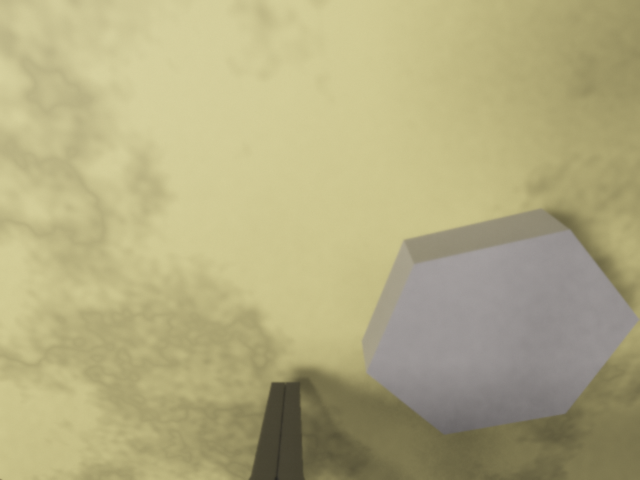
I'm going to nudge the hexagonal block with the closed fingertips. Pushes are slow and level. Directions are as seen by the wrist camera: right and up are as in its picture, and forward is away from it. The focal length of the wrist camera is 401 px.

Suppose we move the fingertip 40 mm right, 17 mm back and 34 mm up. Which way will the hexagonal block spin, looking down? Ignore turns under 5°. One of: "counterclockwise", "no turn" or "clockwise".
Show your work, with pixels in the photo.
The push goes from (286, 395) to (428, 291).
In the photo, it goes mostly right.
The center of mass is at (488, 331). Projected to the push's height, it's at (491, 336).
The push's line passes above the center of mass.
Pushing right, above the center of mass, turns it clockwise.
Answer: clockwise
